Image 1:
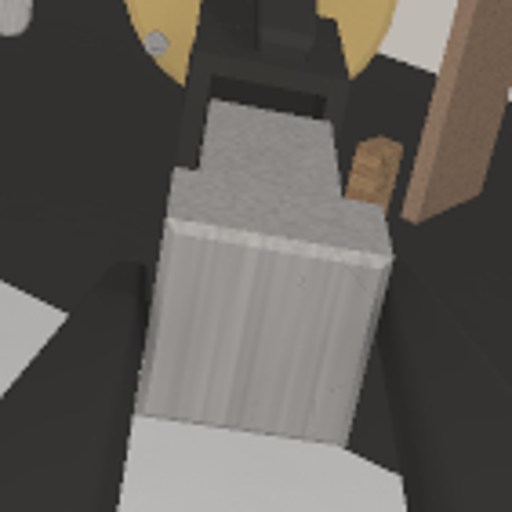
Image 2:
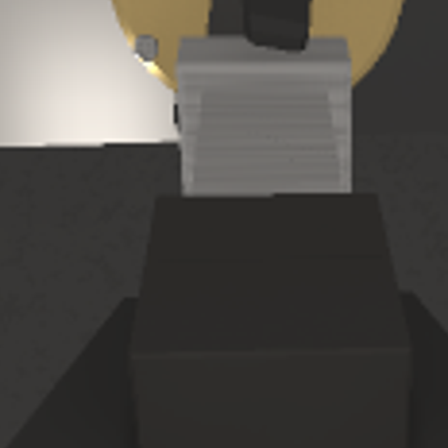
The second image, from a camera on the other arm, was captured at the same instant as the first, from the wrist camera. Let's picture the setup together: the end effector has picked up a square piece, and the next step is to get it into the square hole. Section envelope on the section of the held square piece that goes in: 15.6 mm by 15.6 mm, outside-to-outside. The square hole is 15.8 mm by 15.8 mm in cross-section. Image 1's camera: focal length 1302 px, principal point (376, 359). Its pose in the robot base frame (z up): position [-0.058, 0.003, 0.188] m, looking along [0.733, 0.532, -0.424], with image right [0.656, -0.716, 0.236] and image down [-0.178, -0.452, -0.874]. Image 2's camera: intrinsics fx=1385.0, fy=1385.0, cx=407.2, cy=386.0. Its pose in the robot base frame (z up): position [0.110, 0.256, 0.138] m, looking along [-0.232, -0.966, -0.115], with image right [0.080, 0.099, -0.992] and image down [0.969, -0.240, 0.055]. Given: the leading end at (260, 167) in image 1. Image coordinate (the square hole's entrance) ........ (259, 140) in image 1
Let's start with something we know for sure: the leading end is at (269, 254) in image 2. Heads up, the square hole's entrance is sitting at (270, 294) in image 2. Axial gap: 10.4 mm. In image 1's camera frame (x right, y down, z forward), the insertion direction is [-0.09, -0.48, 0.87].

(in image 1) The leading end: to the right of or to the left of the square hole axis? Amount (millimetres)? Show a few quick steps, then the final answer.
Leading end at (260, 167), square hole at (259, 140)
Gap along the axis ≈ 10.4 mm
Pushed straight in, it lands at (259, 140)
Its miss has a component of 0.1 px to the right
Scale that way ≈ 7.31 px/mm
Offset = 0.1 / 7.31 = 0.0 mm
Answer: 0.0 mm

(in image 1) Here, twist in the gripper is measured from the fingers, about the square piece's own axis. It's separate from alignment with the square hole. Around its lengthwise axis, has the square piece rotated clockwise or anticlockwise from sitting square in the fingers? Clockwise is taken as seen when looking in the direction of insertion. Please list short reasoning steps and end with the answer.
Across its leading end, its midline runs from (200, 156) to (318, 178)
Square in the fingers, that would run from (199, 167) to (319, 168)
So it's rolled about 11° clockwise
Answer: Clockwise

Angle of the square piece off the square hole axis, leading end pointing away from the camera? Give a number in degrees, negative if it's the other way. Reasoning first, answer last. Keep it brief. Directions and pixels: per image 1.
Leading end at (260, 167)
30 mm back along its center line: (260, 263)
If it were straight, that would be at (262, 263)
The difference has a component of 0.4 px nearer to the camera
At about 8.28 px/mm, that's 0.4 / 8.28 = 0.0 mm
Its tail end leans asin(0.0 / 30) = 0° that way
Answer: 0

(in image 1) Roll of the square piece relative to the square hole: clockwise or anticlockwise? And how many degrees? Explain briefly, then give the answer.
Across its leading end, its midline runs from (200, 156) to (318, 178)
Matched to the square hole, that would run from (200, 156) to (318, 178)
So it's rolled about 0°
Answer: 0°

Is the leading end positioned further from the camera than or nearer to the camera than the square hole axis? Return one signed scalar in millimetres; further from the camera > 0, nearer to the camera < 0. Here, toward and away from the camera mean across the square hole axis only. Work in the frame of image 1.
0.0

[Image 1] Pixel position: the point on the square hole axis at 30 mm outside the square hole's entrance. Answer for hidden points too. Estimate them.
(261, 226)

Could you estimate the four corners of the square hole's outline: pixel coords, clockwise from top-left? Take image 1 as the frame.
(211, 74), (327, 96), (304, 203), (192, 183)

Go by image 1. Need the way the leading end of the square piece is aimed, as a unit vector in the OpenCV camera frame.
[-0.08, -0.48, 0.87]

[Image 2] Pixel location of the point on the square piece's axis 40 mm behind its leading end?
(266, 134)

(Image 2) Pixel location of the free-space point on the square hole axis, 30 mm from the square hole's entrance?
(267, 189)

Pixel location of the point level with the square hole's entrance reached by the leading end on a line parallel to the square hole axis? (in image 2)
(270, 294)

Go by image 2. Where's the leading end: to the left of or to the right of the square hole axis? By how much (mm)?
0.0 mm
